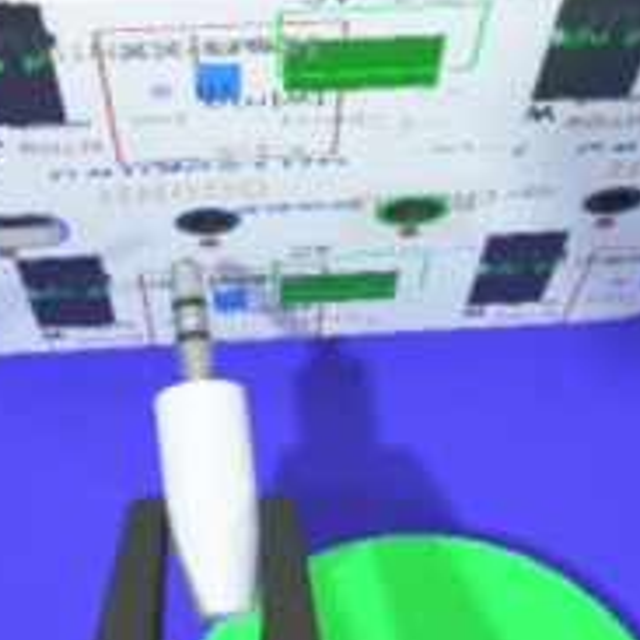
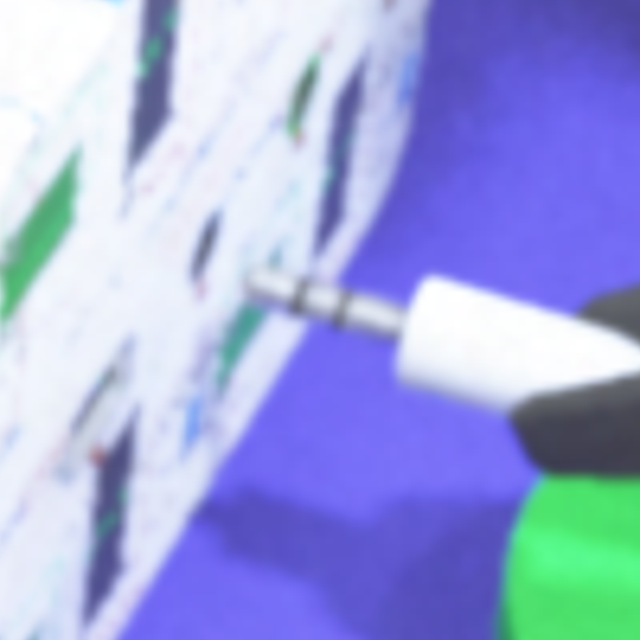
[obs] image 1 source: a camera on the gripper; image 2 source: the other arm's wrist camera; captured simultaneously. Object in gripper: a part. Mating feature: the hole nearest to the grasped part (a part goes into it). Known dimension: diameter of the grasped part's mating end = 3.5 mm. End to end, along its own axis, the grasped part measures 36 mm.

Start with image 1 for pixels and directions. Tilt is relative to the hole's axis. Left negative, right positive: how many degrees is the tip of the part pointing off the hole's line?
-3°
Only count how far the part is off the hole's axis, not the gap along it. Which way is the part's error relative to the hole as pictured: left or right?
Left
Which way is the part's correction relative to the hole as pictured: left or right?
Right
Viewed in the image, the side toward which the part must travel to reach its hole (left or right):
Right
